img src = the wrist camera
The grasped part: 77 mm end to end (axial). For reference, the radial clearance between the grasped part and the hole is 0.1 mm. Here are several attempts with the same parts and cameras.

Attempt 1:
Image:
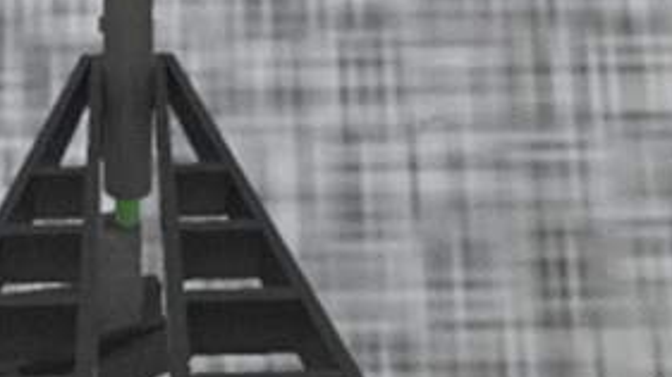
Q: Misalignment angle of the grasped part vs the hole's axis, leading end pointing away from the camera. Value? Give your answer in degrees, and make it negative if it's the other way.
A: 0

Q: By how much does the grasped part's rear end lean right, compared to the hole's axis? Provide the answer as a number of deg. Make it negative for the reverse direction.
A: 0
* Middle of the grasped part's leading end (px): x=127, y=219
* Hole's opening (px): x=115, y=222

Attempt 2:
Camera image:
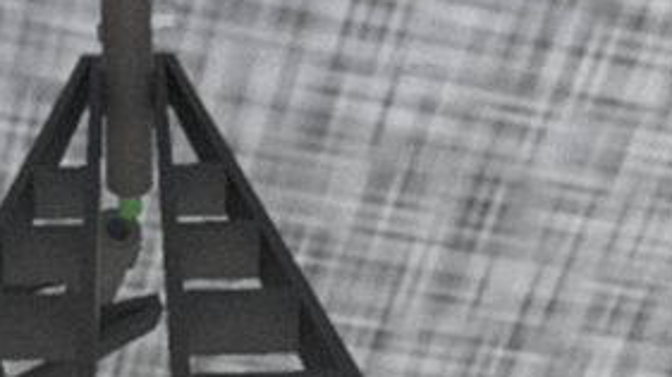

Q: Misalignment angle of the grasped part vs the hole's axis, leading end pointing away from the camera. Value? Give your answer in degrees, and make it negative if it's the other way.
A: -13

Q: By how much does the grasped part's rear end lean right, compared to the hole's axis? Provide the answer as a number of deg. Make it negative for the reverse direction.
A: -20
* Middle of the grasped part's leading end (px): x=130, y=210
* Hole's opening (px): x=117, y=229

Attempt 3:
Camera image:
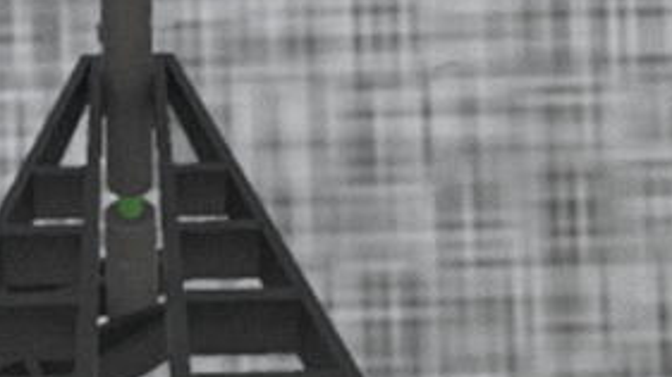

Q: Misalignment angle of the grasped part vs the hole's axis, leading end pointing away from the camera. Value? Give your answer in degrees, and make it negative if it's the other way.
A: 0

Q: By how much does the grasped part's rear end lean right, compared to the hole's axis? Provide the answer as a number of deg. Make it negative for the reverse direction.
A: 0
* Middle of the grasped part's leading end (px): x=130, y=210
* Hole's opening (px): x=130, y=211

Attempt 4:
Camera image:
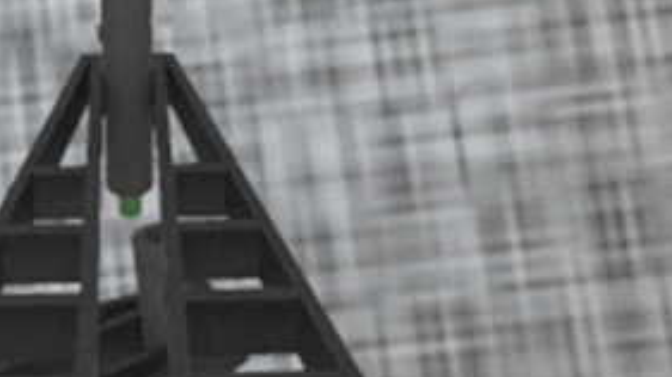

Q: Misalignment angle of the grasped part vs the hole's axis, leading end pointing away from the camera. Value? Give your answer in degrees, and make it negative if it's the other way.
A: 7

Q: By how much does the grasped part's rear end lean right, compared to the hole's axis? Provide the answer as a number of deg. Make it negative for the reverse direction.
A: 5
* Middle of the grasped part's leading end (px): x=130, y=210
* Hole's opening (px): x=157, y=235

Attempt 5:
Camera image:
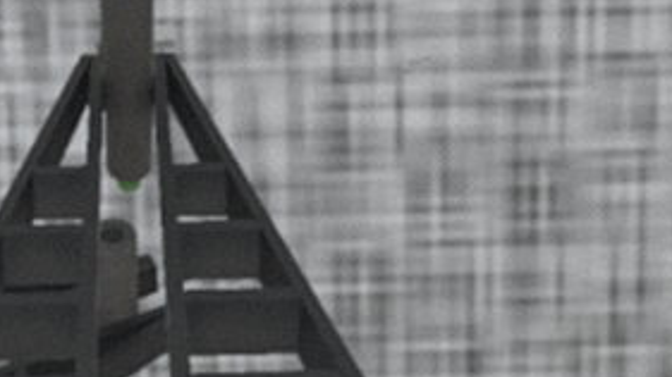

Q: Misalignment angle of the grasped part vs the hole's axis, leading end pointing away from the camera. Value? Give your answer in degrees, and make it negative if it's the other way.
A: 12

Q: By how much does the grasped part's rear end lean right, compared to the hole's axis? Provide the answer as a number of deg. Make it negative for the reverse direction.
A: 0
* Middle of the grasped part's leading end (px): x=129, y=182
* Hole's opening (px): x=112, y=234
